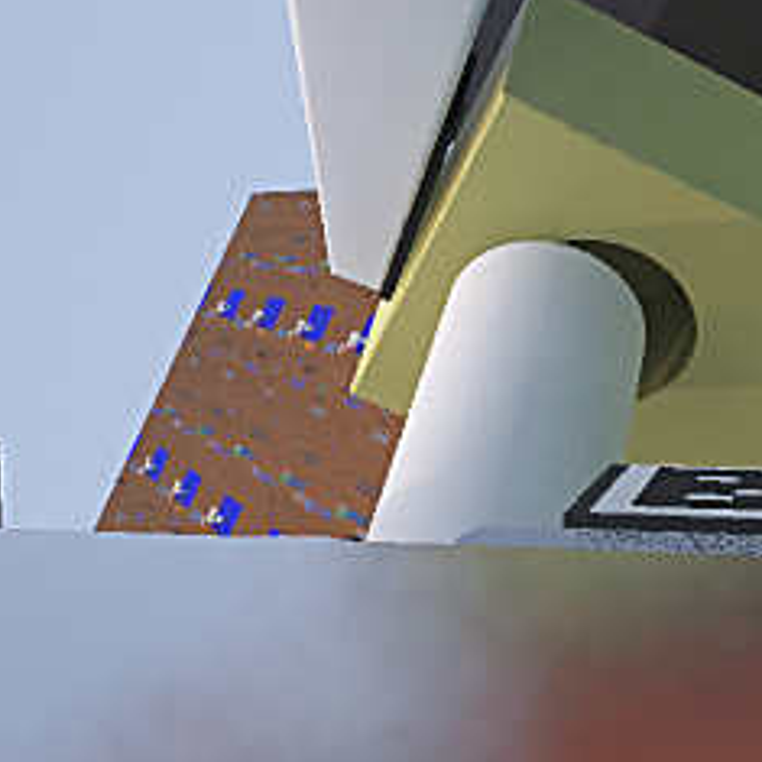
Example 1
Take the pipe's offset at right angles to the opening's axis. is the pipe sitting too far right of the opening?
no

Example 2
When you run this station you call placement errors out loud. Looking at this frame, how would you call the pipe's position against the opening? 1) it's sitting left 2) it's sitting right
1

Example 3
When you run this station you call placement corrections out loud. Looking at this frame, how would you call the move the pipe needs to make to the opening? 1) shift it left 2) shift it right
2
